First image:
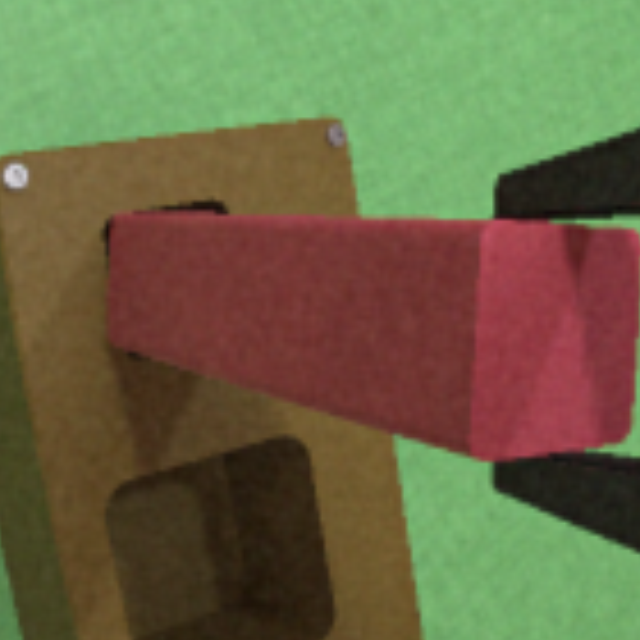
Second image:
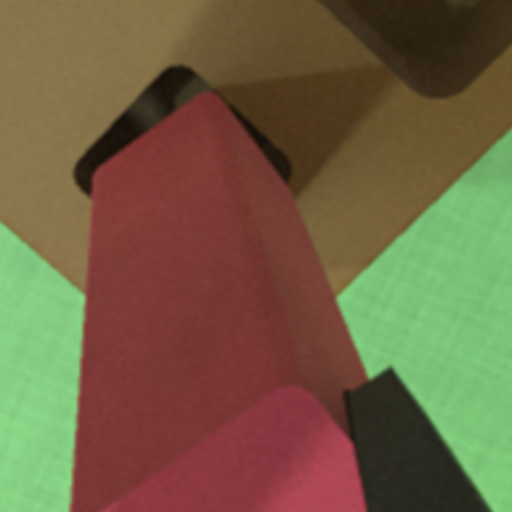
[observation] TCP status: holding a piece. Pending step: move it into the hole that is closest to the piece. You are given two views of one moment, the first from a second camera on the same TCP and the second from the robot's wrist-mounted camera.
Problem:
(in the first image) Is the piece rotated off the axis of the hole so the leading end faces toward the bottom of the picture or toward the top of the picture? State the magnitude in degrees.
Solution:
up, 4.7 deg
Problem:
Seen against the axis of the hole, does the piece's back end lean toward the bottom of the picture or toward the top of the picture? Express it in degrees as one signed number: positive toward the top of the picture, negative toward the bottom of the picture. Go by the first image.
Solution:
-4.7
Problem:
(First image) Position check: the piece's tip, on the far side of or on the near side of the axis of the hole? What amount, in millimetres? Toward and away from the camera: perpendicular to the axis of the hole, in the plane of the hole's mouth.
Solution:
near side, 4 mm
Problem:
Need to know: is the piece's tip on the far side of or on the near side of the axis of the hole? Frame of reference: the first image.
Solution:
near side
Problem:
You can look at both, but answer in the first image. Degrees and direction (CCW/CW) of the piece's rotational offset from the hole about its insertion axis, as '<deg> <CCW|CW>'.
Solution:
11.0 CW
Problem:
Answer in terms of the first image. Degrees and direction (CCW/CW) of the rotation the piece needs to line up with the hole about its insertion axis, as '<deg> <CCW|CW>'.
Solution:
11.0 CCW
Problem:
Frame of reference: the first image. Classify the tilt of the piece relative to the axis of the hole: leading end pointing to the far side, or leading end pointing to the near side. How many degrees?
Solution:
far side, 3.8 deg
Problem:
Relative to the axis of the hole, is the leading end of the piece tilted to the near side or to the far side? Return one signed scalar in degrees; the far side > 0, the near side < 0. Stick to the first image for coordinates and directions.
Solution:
3.8
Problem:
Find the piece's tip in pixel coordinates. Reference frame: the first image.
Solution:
x=170, y=280
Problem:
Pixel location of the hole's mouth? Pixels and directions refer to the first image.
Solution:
x=176, y=278
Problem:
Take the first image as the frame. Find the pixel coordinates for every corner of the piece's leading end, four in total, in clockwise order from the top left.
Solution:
x=111, y=211, x=231, y=217, x=226, y=345, x=106, y=346
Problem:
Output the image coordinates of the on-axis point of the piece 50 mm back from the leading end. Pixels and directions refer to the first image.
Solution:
x=271, y=296
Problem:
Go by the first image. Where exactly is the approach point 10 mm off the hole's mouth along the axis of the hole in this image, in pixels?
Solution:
x=196, y=277
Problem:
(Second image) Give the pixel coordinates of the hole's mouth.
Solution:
x=182, y=172
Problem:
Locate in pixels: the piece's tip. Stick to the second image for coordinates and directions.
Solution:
x=194, y=190
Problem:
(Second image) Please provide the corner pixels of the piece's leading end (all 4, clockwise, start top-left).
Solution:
x=87, y=176, x=211, y=85, x=300, y=203, x=178, y=290
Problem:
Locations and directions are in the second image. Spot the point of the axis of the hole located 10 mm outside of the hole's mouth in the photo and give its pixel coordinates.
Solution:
x=179, y=186
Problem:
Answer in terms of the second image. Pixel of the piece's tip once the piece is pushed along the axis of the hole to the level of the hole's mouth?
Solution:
x=195, y=184
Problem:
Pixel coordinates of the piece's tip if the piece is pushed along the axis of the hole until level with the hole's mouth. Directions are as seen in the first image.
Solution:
x=163, y=280
